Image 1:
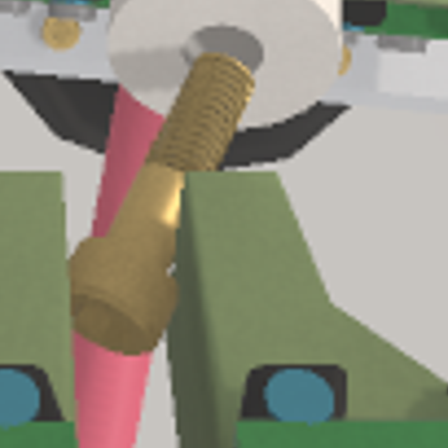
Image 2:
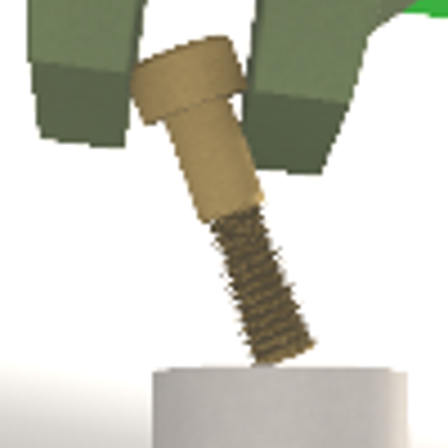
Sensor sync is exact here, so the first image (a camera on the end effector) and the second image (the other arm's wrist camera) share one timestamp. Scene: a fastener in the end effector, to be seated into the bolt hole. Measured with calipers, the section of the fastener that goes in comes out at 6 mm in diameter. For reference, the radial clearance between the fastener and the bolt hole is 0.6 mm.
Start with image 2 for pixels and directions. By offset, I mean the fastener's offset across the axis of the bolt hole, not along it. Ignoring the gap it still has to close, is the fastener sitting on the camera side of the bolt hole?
Yes
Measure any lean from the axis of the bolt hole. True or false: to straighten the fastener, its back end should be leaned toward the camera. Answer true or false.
false
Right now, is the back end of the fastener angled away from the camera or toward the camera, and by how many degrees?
Toward the camera, 9 degrees
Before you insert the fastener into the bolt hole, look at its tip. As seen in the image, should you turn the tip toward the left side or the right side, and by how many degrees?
The left side, 19 degrees
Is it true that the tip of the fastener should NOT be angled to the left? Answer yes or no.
no
